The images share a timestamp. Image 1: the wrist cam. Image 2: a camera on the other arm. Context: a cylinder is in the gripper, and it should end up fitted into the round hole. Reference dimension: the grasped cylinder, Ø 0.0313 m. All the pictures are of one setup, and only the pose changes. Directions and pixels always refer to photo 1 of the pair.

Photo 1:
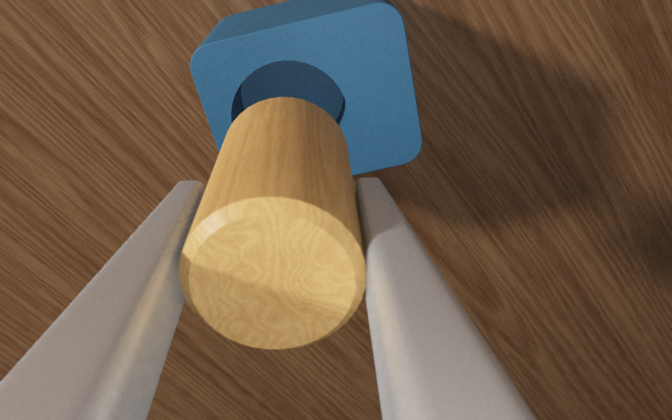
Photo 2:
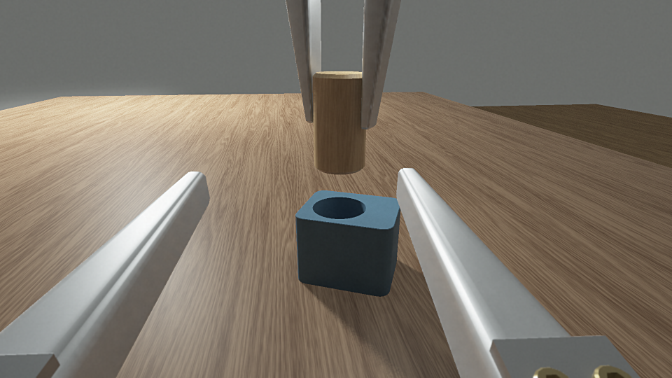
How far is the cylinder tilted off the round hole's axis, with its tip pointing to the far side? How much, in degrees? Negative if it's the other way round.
0

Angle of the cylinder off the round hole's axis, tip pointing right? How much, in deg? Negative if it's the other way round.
0

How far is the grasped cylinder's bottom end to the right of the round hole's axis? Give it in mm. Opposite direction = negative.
0.0

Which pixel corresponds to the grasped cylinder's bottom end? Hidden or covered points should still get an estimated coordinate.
(286, 154)

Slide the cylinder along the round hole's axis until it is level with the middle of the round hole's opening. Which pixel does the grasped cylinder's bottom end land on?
(290, 119)

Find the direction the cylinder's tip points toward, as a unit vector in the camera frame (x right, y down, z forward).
[-0.04, -0.48, 0.87]

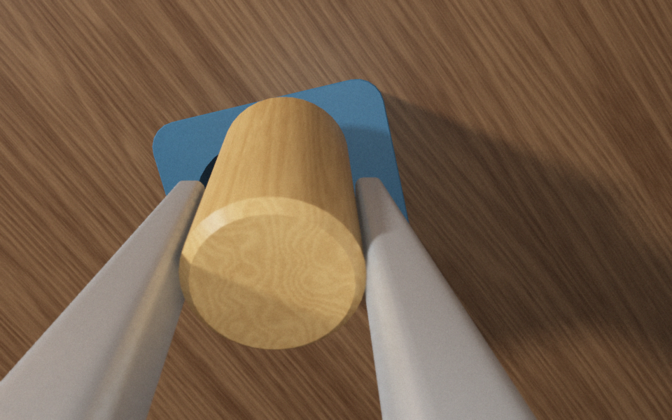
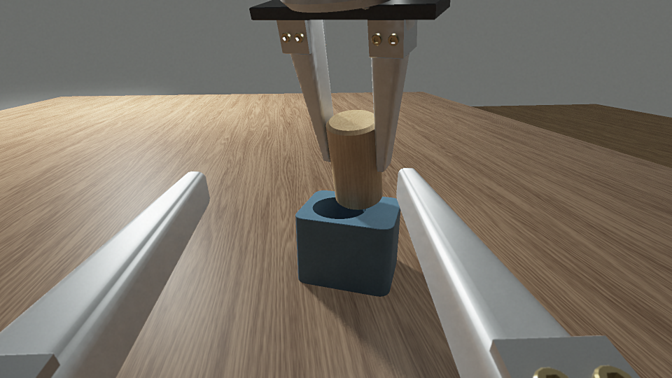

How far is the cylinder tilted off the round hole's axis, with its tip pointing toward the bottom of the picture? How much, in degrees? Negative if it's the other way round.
-16

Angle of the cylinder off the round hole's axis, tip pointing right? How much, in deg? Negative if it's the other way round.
-1

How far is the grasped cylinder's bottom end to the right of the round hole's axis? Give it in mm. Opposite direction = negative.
7.4

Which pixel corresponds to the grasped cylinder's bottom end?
(286, 154)

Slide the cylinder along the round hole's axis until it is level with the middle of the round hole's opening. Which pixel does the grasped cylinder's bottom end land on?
(287, 153)

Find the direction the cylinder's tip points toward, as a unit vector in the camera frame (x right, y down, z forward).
[-0.04, -0.48, 0.87]

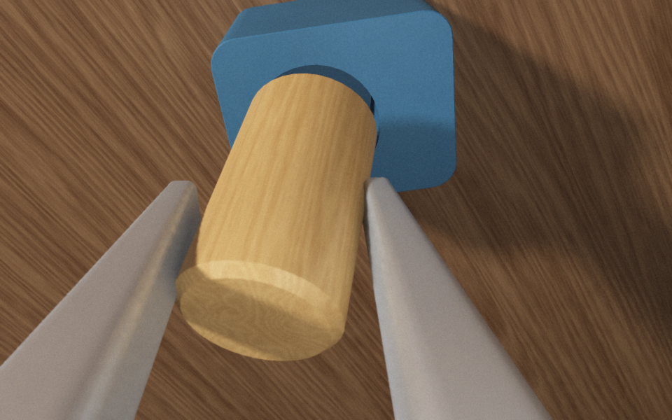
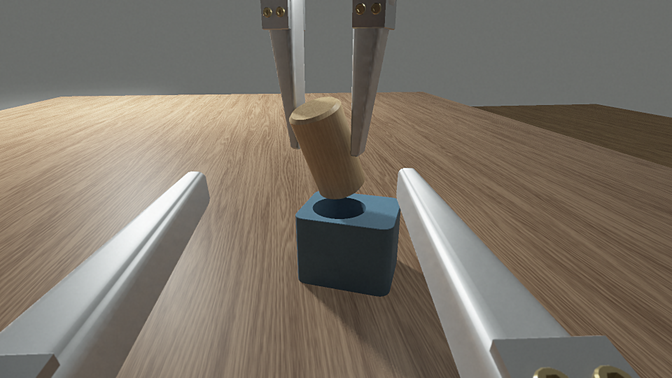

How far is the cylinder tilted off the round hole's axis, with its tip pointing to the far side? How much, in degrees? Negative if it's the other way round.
-19

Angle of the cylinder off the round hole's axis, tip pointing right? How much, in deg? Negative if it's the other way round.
11

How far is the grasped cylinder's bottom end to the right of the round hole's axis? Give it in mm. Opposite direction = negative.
-0.5

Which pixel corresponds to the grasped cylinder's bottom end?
(313, 123)

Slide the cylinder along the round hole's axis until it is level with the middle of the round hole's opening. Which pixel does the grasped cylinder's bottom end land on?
(313, 107)

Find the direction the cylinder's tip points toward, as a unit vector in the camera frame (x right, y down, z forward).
[0.16, -0.74, 0.65]

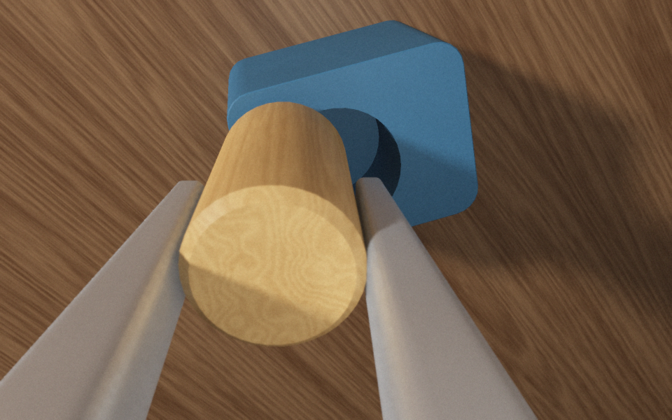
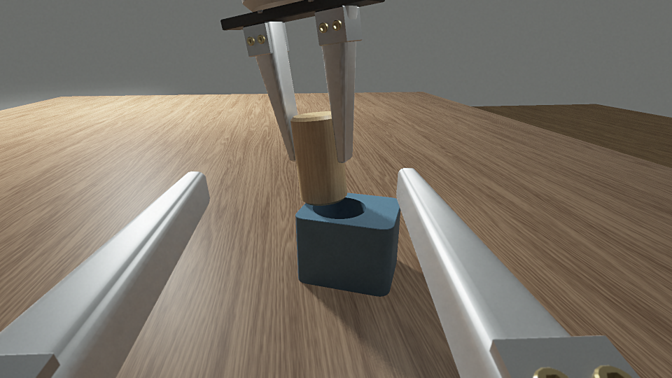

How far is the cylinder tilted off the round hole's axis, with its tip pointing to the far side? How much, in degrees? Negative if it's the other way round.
2

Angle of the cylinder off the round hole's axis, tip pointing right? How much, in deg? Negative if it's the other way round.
6

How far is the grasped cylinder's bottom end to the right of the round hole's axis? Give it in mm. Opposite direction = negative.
-12.0

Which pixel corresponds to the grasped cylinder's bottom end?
(284, 160)

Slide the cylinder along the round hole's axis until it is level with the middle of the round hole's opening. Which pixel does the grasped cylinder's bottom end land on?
(284, 158)

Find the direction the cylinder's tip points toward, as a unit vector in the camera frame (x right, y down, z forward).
[-0.05, -0.43, 0.90]
